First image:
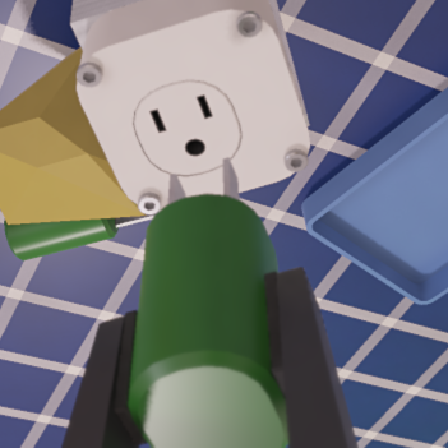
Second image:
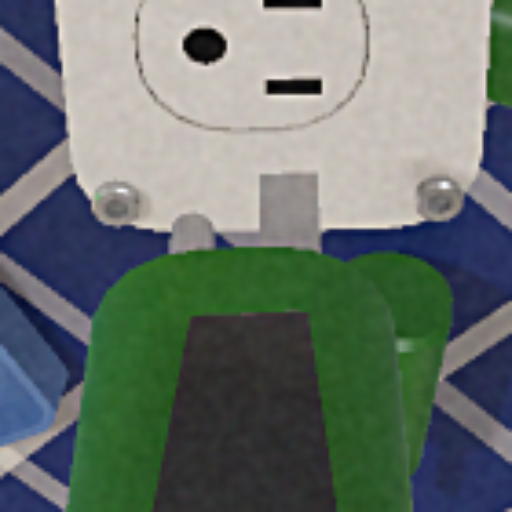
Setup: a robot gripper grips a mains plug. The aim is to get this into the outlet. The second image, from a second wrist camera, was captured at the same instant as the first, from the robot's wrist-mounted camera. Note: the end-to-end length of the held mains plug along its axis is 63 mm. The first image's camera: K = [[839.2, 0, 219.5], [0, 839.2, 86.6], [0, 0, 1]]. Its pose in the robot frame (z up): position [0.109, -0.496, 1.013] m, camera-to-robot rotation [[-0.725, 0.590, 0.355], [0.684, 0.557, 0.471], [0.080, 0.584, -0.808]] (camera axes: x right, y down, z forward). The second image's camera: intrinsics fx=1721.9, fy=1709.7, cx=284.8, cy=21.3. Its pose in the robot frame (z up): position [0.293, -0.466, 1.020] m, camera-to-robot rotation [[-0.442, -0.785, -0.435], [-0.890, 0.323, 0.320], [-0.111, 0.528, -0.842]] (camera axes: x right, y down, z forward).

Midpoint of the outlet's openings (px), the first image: (187, 129)
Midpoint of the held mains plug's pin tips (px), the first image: (211, 192)
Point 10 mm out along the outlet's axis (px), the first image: (188, 151)
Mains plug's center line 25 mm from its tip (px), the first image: (211, 267)
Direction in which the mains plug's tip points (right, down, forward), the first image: [-0.01, -0.50, 0.87]
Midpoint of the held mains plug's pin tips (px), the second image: (245, 224)
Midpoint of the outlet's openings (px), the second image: (252, 45)
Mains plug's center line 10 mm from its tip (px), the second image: (244, 281)
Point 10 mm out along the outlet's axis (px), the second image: (251, 90)
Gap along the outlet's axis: 29.0 mm
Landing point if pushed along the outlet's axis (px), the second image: (248, 80)
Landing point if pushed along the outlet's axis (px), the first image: (207, 125)
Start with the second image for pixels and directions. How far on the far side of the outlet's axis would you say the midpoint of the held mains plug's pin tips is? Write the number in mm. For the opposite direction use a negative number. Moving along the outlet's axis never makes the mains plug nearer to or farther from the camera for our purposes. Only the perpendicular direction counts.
5.3
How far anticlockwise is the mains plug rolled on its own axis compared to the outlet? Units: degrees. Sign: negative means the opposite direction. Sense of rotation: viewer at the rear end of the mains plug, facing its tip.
2
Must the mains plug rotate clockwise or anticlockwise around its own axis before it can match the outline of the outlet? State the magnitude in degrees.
2° clockwise
